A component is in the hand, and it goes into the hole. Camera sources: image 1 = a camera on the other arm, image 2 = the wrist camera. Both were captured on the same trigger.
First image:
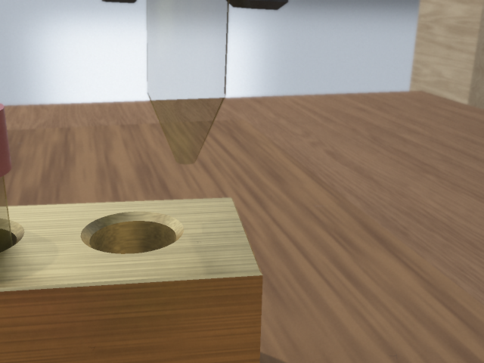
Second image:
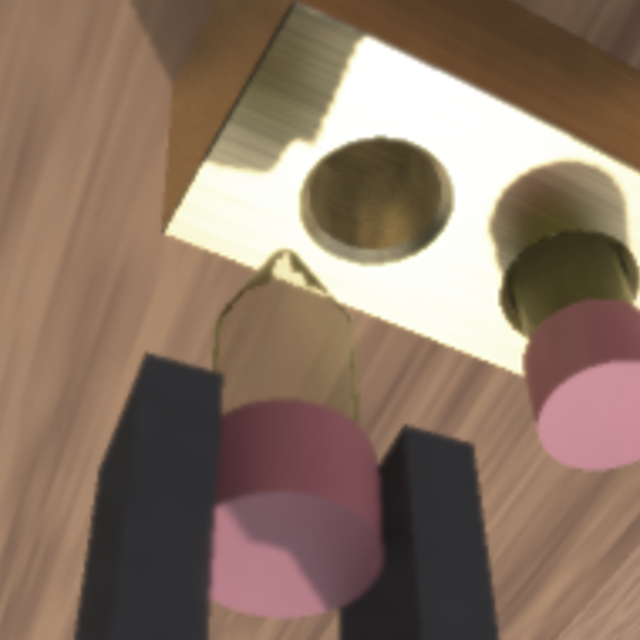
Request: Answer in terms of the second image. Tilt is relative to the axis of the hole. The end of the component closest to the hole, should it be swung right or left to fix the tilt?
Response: It should be swung left.
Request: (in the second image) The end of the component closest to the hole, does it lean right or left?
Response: It leans right.
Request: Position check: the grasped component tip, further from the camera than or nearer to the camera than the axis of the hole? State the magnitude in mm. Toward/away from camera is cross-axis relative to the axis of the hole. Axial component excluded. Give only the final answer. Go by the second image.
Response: 2 mm nearer
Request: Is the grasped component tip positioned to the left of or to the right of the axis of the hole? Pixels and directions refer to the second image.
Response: Left
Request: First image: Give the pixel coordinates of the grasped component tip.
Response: (185,161)
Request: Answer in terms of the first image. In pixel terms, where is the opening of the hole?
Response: (133,230)
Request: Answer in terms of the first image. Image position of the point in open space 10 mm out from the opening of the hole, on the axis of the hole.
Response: (131,194)
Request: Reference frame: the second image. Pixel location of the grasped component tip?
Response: (284,261)
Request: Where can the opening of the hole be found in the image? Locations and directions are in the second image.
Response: (376,203)
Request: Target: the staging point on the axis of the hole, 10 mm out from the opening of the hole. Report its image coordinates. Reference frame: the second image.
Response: (382,239)
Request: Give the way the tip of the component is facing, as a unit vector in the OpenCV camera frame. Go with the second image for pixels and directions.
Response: [0.04, -0.70, 0.72]
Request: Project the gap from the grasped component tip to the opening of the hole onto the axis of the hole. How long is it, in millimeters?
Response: 16 mm
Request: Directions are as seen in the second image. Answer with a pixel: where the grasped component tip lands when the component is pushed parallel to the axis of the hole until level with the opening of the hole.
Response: (281,201)
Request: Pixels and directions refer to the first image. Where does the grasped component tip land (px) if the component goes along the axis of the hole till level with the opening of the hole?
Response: (186,218)
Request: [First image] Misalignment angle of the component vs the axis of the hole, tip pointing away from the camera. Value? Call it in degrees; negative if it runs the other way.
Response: -1
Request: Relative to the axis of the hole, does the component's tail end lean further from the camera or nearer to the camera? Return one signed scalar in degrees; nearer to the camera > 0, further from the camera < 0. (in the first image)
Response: -1
